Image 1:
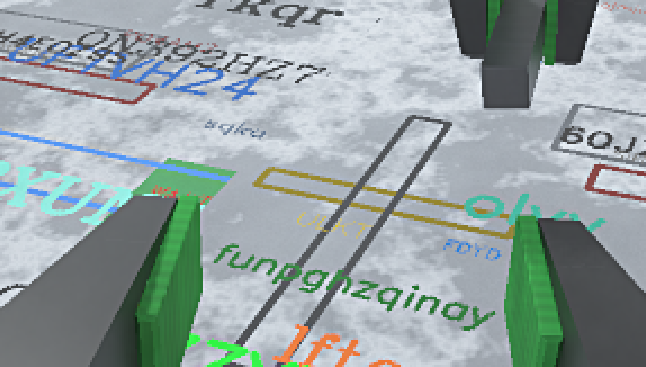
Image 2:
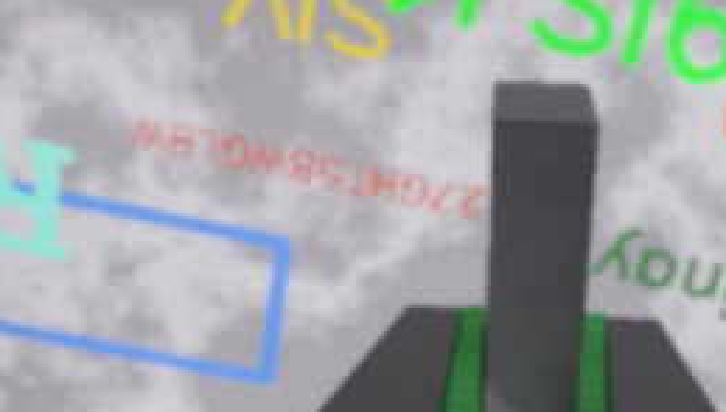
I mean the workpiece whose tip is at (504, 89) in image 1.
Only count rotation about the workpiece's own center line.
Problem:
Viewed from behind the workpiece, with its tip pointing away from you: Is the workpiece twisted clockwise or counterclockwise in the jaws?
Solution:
Clockwise
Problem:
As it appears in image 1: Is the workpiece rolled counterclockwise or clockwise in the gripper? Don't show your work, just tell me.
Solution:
Counterclockwise
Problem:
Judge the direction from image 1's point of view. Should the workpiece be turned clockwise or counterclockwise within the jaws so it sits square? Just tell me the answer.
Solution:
Clockwise
